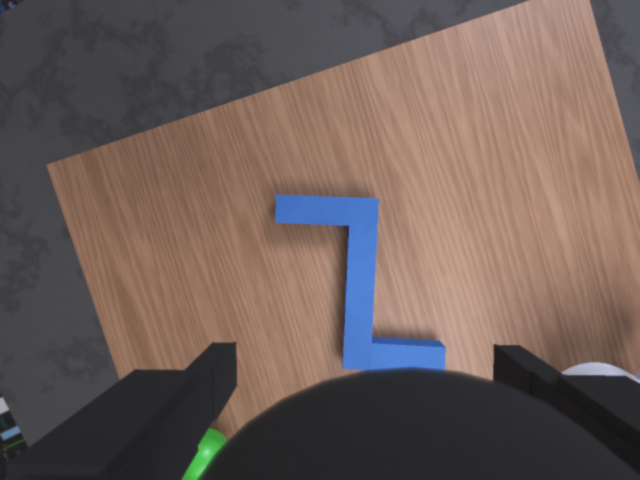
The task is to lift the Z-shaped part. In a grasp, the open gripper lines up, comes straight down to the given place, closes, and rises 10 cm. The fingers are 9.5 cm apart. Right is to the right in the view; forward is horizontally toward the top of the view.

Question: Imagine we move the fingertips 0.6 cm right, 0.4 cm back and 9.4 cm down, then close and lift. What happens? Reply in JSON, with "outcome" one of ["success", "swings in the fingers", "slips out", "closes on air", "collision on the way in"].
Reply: {"outcome": "closes on air"}

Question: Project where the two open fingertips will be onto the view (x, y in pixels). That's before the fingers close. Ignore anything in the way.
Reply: (287, 309) and (434, 310)

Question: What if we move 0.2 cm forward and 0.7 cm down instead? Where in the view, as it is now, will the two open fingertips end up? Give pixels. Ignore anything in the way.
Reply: (241, 352) and (484, 355)

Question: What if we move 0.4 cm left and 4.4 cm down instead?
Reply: (253, 327) and (443, 328)

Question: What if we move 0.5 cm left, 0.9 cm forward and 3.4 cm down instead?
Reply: (246, 315) and (447, 316)

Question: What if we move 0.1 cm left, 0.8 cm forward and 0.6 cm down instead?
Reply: (239, 338) and (484, 340)

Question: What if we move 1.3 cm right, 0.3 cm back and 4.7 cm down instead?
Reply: (287, 332) and (475, 333)

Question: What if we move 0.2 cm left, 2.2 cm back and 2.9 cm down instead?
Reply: (250, 384) and (457, 387)

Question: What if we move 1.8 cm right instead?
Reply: (284, 365) and (544, 368)
